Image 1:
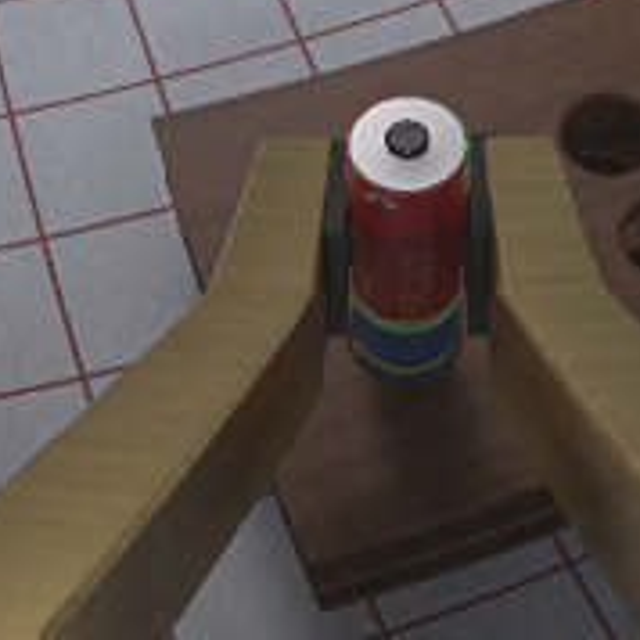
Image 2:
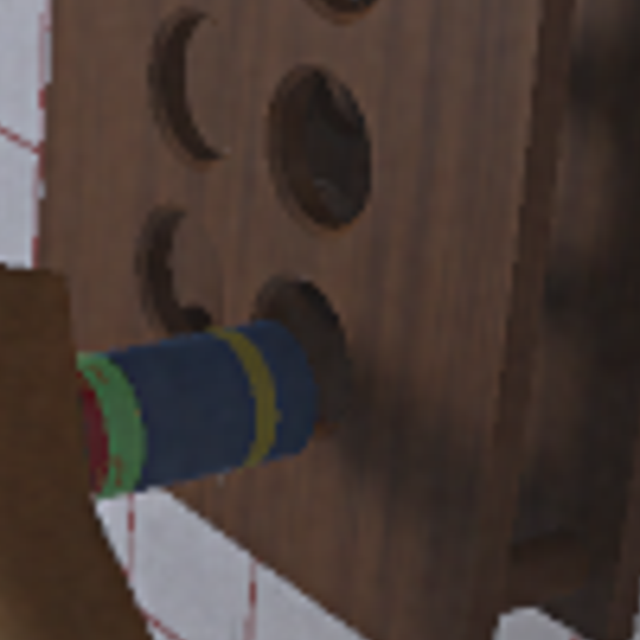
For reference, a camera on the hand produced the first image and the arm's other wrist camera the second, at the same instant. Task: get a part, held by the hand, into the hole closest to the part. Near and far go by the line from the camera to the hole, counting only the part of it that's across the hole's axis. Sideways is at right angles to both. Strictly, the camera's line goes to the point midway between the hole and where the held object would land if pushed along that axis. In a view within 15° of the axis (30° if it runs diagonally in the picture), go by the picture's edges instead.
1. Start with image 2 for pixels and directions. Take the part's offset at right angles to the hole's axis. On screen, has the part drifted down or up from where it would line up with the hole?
Down
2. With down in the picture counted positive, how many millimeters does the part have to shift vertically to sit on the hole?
-2 mm
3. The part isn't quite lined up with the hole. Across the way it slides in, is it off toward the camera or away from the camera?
toward
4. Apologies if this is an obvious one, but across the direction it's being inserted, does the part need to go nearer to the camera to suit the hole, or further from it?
further
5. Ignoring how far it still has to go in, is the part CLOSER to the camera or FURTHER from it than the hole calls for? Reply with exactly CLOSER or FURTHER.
CLOSER
